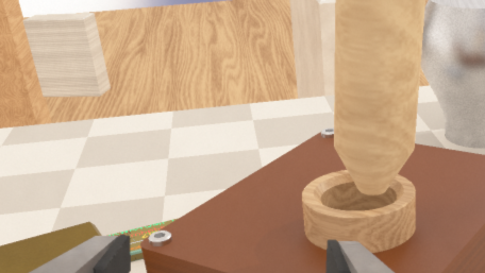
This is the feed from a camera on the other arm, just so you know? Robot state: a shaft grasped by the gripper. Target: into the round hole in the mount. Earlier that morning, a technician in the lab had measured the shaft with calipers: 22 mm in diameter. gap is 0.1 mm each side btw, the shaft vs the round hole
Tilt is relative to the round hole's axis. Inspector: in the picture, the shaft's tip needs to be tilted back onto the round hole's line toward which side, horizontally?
Right
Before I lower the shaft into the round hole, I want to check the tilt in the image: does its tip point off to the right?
No
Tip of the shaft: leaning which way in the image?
Left
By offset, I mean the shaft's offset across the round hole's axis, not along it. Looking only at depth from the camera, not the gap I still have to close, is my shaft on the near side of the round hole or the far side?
It's on the near side.
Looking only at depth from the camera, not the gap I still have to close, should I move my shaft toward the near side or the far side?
Toward the far side.
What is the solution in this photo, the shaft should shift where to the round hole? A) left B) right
A
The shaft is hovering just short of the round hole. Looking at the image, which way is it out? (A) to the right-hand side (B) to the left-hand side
A
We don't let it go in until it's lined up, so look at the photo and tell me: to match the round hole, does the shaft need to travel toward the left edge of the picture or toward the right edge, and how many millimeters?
Toward the left edge, 3.9 mm
